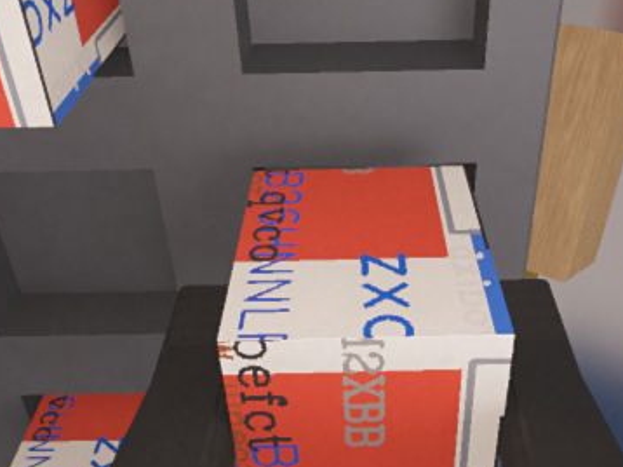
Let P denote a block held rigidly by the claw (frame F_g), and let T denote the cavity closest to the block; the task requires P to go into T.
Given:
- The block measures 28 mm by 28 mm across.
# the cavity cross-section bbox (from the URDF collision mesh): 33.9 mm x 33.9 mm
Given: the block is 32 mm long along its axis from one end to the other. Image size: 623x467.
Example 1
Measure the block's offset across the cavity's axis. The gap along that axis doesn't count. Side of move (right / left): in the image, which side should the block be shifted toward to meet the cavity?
Right
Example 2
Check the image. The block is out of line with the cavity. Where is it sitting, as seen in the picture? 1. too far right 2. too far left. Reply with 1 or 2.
2
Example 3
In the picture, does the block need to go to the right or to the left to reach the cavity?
It needs to go to the right.
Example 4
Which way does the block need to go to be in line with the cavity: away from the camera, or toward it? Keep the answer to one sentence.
It needs to go away from the camera.
